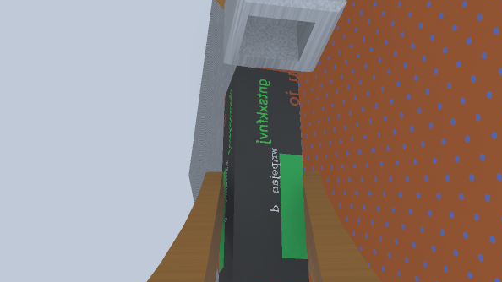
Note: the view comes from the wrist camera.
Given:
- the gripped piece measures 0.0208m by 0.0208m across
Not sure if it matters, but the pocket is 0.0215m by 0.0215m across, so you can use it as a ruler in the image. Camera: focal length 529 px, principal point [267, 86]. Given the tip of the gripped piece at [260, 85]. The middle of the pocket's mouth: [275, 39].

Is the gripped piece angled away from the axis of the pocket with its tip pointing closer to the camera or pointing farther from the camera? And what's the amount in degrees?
Closer, 0.2°
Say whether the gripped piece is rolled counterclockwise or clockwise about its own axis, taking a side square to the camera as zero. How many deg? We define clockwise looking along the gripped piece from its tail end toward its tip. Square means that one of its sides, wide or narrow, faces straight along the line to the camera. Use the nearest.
Clockwise, 14.4°
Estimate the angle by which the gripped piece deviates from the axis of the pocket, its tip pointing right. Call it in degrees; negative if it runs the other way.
0.8
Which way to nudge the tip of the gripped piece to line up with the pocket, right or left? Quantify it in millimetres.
Right, 5.6 mm
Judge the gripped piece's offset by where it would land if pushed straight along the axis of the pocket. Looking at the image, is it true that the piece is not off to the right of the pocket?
Yes
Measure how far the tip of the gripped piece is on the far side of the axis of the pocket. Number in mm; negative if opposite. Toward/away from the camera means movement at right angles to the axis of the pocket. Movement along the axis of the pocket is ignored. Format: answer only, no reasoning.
14.8
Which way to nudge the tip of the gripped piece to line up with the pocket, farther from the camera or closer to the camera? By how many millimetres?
Closer, 14.8 mm
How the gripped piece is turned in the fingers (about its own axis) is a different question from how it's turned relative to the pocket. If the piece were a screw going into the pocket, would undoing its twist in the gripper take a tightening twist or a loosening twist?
It would take a loosening twist of 14.5 degrees.
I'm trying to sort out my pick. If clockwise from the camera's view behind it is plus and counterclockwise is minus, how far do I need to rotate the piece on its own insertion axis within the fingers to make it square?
-14.5°
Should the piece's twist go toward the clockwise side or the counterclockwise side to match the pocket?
counterclockwise
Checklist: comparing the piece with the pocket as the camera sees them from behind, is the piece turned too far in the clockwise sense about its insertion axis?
Yes
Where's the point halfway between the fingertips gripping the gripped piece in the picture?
[262, 189]
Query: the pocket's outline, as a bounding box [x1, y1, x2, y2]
[237, 15, 315, 61]
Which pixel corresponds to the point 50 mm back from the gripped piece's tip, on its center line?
[261, 229]
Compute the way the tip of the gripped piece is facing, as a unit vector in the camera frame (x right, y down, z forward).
[-0.01, -0.85, 0.53]
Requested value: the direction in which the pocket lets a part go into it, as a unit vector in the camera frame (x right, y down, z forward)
[-0.03, -0.85, 0.53]
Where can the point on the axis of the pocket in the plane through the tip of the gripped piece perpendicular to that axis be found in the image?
[276, 60]
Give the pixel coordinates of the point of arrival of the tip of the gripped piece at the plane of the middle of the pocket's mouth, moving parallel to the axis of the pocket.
[259, 65]
